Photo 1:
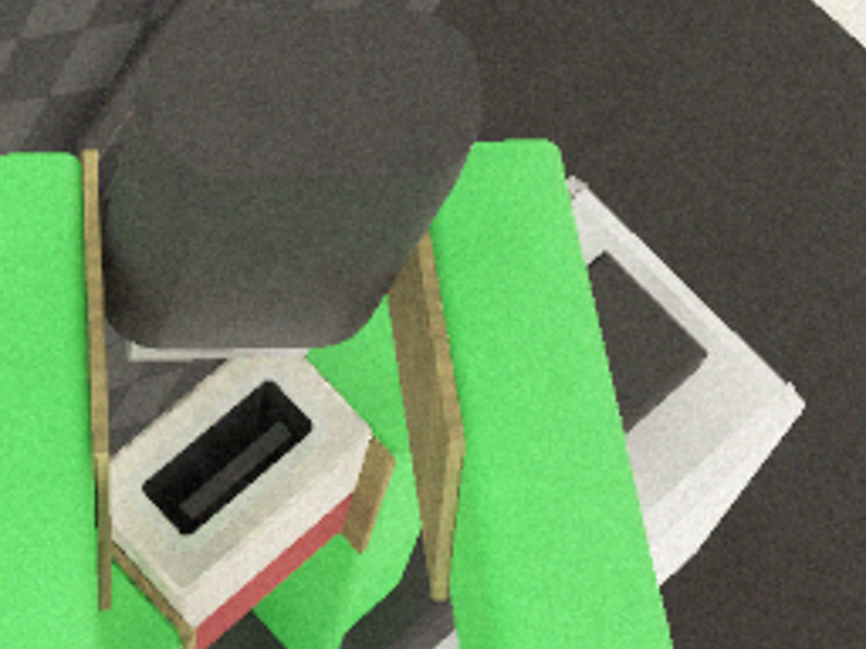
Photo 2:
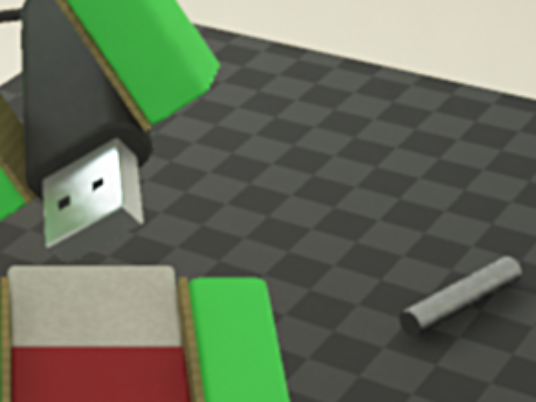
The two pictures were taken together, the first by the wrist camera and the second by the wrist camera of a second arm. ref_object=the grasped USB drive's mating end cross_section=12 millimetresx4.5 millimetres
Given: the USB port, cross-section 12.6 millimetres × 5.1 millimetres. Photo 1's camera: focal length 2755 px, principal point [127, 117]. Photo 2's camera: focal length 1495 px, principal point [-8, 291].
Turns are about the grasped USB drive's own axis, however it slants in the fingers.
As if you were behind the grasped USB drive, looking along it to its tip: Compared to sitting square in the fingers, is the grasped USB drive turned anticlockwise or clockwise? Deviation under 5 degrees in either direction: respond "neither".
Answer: neither
